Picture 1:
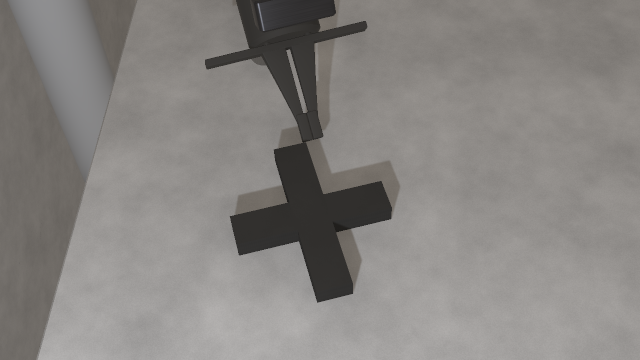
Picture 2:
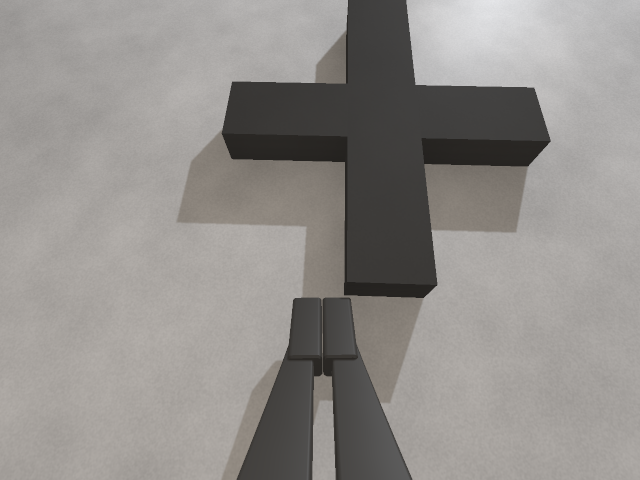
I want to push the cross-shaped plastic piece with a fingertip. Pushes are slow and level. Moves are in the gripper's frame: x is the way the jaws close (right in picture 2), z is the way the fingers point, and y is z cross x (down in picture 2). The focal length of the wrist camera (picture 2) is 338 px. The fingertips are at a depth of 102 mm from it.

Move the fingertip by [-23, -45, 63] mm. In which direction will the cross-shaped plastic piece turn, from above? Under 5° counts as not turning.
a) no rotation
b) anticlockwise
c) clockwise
c
